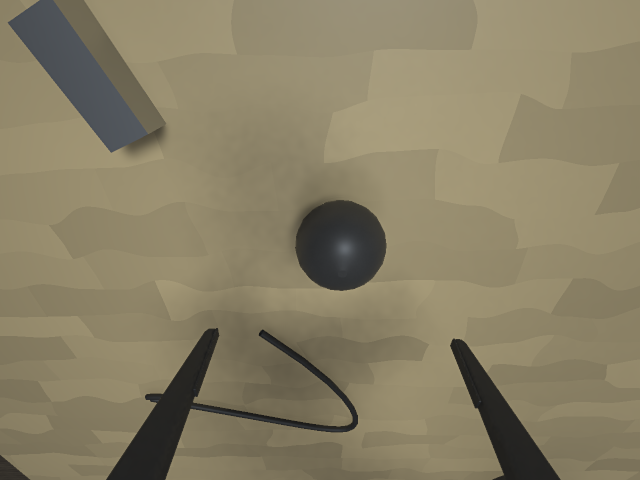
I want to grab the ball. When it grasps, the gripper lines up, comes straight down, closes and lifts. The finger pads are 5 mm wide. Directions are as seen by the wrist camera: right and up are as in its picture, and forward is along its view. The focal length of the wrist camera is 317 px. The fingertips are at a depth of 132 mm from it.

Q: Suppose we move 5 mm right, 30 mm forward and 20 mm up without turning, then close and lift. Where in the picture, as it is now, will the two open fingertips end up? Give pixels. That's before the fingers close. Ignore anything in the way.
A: [246, 276] and [436, 284]

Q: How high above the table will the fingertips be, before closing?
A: 56 mm

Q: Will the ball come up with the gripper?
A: No

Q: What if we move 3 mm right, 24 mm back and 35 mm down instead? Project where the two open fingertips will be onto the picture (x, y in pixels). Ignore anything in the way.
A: [203, 455] and [488, 466]

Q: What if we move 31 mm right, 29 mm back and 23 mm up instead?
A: [286, 286] and [582, 299]

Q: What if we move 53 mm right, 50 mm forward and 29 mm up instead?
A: [338, 256] and [506, 264]

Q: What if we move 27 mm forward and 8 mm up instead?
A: [235, 300] and [429, 309]

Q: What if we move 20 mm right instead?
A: [266, 331] and [498, 341]

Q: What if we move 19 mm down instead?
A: [218, 376] and [451, 386]

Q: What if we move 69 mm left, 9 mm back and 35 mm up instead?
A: [31, 249] and [283, 260]
